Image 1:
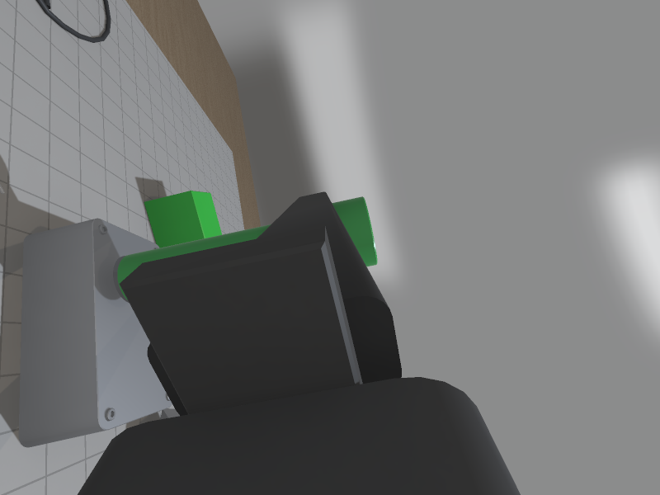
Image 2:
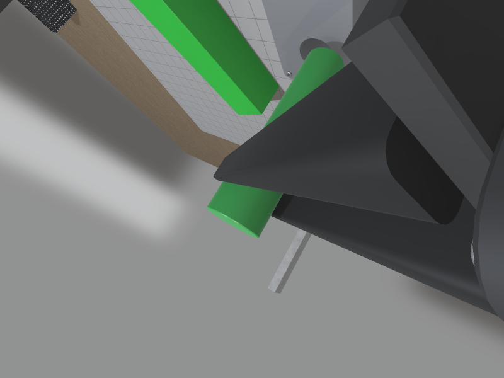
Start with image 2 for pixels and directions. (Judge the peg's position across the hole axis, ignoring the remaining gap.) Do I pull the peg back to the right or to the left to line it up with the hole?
left

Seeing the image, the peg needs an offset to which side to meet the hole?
The left

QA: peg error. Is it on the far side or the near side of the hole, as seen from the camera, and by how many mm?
Near side, 9.4 mm

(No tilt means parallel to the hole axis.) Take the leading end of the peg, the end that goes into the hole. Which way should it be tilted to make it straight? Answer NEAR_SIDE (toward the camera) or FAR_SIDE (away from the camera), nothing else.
NEAR_SIDE

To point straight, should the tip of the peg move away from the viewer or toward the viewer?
toward

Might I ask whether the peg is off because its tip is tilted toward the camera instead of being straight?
No
